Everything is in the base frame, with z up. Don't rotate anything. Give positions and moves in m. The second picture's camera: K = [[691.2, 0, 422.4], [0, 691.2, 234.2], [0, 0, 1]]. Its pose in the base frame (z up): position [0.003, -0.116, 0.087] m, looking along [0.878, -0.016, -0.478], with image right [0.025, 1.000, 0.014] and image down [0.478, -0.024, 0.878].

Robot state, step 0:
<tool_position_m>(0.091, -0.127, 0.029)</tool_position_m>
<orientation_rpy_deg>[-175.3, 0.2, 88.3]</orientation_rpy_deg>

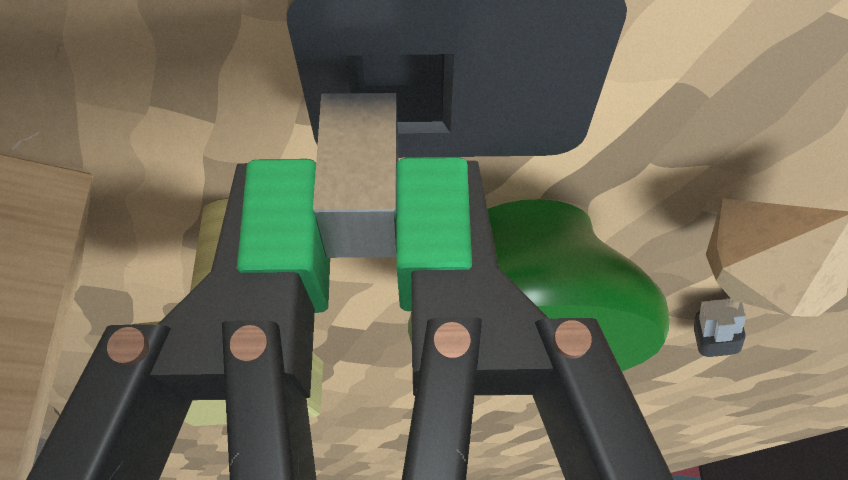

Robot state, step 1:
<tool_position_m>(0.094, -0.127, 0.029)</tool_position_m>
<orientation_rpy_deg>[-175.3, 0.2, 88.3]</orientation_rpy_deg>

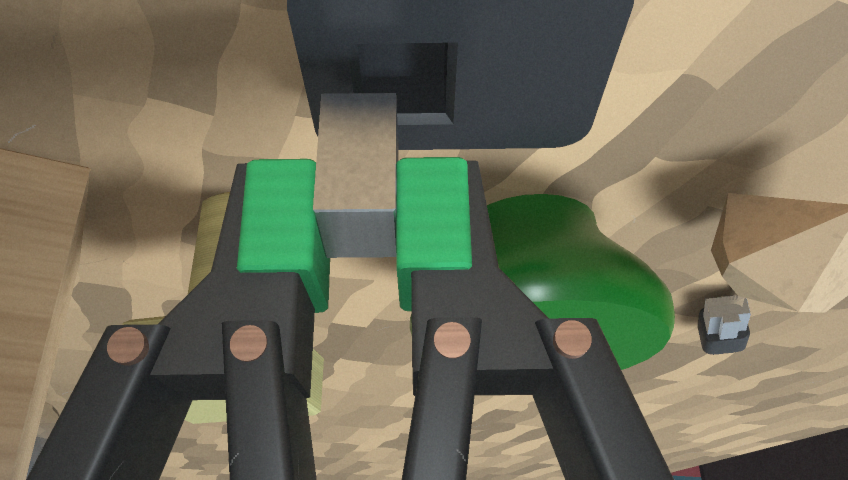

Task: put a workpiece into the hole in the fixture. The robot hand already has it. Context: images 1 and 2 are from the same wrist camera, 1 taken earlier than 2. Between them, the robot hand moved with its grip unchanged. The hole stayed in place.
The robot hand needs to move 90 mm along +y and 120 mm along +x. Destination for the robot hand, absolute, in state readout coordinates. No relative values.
(0.214, -0.037, 0.029)
